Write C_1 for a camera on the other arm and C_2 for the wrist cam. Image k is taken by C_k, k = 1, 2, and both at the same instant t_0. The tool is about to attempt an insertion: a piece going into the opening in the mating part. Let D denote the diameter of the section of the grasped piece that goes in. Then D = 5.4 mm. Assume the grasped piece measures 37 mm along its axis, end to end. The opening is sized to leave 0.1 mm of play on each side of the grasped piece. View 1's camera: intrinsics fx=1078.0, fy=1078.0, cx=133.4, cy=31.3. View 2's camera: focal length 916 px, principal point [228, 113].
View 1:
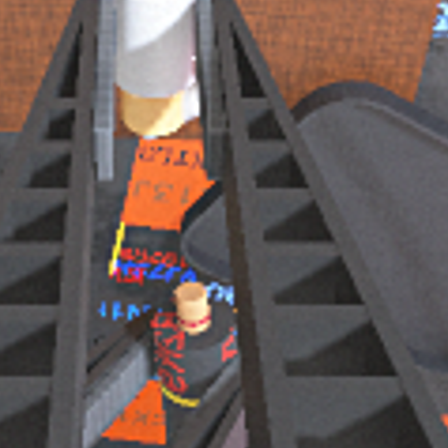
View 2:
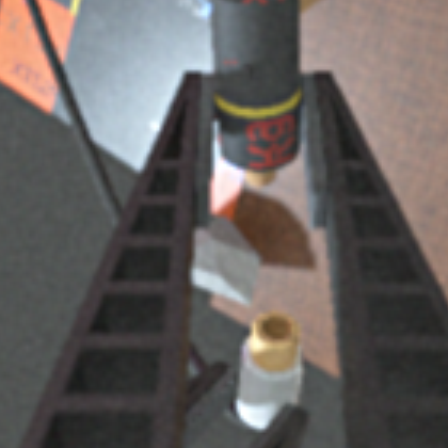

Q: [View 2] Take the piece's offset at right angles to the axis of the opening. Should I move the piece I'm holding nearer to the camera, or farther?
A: I should move it nearer.
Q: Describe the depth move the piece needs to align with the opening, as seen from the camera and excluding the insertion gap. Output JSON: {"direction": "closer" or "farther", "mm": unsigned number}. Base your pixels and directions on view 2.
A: {"direction": "closer", "mm": 3.2}
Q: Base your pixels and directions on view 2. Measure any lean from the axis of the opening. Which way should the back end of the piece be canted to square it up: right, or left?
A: It should be canted right.
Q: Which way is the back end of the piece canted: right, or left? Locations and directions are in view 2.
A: It's canted left.
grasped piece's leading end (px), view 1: [190, 291]
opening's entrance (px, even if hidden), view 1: [152, 121]
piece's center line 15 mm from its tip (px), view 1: [197, 360]
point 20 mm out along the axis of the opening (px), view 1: [150, 225]
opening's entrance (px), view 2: [276, 327]
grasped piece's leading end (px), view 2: [260, 177]
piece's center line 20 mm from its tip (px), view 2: [257, 79]
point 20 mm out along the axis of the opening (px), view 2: [287, 251]
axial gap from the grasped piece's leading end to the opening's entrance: 33.7 mm
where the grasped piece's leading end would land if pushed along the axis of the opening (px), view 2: [246, 310]
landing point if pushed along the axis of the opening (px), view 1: [197, 121]
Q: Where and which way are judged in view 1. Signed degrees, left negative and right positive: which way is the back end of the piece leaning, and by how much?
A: +6°
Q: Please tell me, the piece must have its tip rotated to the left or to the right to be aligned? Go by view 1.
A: To the right.
